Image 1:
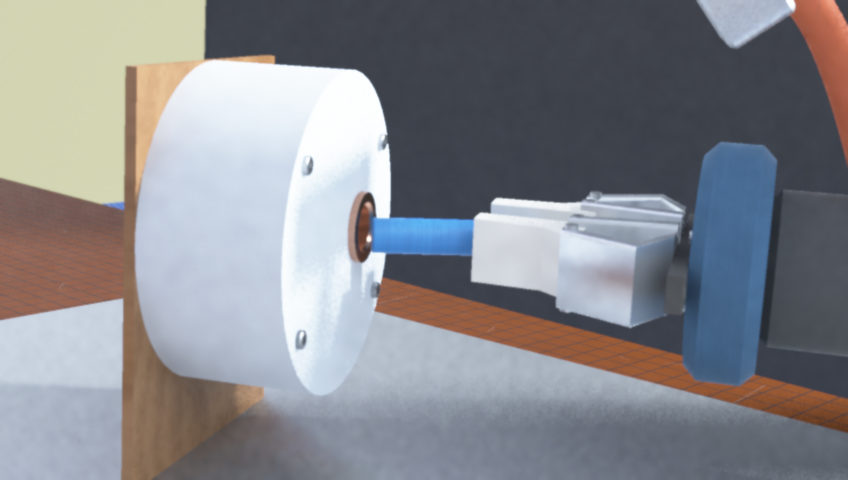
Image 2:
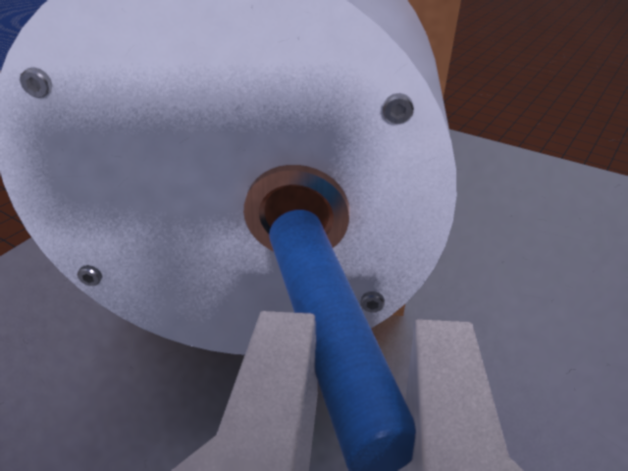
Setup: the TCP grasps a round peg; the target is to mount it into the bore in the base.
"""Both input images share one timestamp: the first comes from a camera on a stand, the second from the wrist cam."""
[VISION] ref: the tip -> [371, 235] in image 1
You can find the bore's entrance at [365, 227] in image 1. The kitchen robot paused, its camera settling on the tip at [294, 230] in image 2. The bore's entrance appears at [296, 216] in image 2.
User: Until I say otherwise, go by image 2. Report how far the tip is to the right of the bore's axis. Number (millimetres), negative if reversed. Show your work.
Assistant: Tip at [294, 230], bore at [296, 216]
Gap along the axis ≈ 2.2 mm
Pushed straight in, it lands at [296, 225]
Its miss has a component of 1.9 px to the right
Scale that way ≈ 4.08 px/mm
Offset = 1.9 / 4.08 = 0.5 mm
Answer: 0.5
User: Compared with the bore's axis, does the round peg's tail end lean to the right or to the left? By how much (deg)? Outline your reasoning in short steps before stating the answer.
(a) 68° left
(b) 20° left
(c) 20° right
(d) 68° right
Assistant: Tip at [294, 230]
50 mm back along its center line: [361, 395]
If it were straight, that would be at [258, 402]
The difference has a component of 100.0 px to the right
At about 5.71 px/mm, that's 100.0 / 5.71 = 17.5 mm
Its tail end leans asin(17.5 / 50) = 20° that way, so its tip points to the left
Answer: c
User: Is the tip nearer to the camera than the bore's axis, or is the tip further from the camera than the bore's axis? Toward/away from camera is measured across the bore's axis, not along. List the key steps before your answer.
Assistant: Image 2: tip at [294, 230], bore at [296, 216]
Image 1: tip at [371, 235], bore at [365, 227]
Let g be the gap along the axis, d the offset away from image 2's camera, and s the offset to the right in image 2
s ≈ 0.5 mm
In image 2 it looks 3.4 mm out along the axis: 0.59 g + 0.81 d = 3.4
In image 1 it looks 2.3 mm out along the axis: 0.96 g + 0.01 d + 0.3 s = 2.3
Solving: g = 2.2 mm, d = 2.6 mm
Answer: further
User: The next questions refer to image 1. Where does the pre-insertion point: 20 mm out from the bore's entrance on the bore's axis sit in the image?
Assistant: [418, 232]
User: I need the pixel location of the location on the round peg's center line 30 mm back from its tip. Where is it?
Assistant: [453, 237]
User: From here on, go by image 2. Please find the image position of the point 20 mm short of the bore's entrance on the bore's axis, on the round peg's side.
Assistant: [284, 269]
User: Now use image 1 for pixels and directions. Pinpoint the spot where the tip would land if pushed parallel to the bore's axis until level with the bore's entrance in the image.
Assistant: [365, 234]
